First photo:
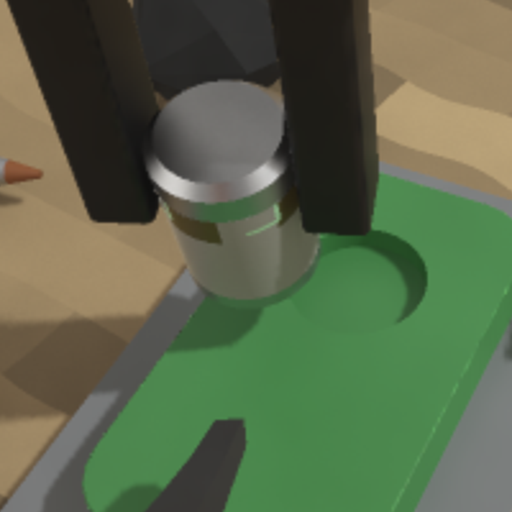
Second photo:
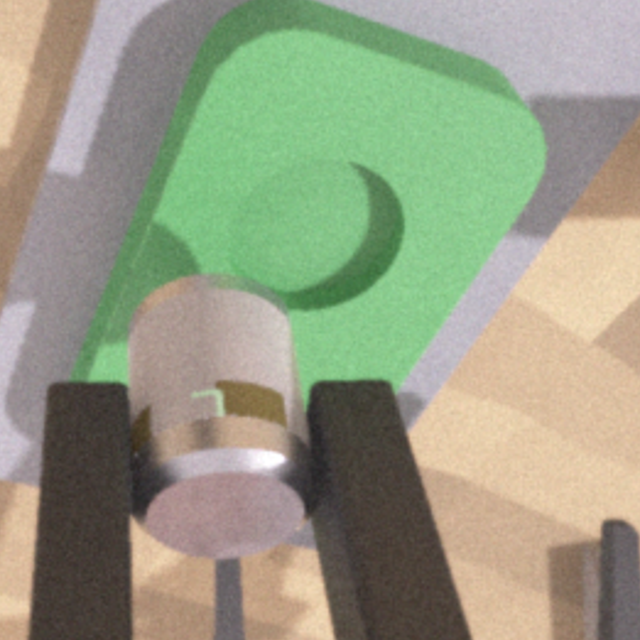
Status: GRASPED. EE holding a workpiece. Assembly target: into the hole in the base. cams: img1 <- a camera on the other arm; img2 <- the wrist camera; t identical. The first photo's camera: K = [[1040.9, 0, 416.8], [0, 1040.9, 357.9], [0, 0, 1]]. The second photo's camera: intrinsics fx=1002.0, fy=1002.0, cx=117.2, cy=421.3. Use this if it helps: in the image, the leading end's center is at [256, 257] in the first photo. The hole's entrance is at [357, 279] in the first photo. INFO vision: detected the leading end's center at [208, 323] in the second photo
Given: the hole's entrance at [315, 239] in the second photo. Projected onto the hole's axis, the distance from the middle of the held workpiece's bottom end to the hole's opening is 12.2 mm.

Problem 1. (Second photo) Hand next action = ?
Swing the workpiece's rear end 2 degrees to the right and 8 degrees nearer to the camera, pivoting on its leading end. Move the workpiece 17.9 mm to the right and 2.4 mm nearer to the camera. Then slide it straight in.
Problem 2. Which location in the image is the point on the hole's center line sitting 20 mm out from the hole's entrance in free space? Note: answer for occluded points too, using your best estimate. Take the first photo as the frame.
[350, 204]
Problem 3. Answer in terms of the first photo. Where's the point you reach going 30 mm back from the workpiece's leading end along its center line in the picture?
[223, 149]
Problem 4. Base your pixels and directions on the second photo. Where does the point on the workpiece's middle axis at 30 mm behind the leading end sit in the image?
[222, 489]
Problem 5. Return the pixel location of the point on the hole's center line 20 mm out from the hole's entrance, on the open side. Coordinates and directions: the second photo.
[336, 317]
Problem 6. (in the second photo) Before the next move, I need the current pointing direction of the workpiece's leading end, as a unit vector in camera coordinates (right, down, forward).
[0.00, -0.78, 0.63]
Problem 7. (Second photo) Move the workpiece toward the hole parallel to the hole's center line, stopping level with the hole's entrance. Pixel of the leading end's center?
[203, 277]
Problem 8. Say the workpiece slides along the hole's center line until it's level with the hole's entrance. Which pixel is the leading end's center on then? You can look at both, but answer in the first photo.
[265, 301]
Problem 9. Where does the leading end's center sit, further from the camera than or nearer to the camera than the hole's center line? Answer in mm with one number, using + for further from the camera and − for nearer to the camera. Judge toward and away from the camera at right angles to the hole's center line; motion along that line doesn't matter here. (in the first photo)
-2.1
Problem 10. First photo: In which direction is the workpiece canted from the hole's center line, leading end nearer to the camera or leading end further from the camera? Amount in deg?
further, 8 degrees
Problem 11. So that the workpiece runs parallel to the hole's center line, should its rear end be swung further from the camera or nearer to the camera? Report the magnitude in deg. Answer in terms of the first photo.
further, 8 degrees
